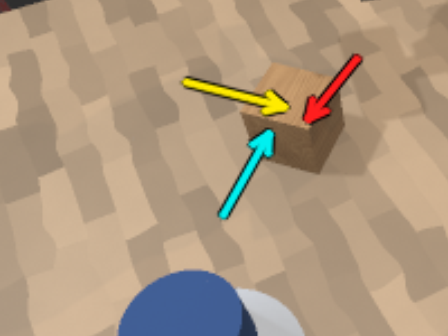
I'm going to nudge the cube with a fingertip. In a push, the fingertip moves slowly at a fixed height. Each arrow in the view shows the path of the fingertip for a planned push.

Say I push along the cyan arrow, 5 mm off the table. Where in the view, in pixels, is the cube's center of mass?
(296, 119)

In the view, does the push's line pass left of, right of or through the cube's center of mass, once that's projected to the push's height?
Left of it

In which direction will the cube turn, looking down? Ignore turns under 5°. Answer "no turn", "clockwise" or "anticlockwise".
clockwise
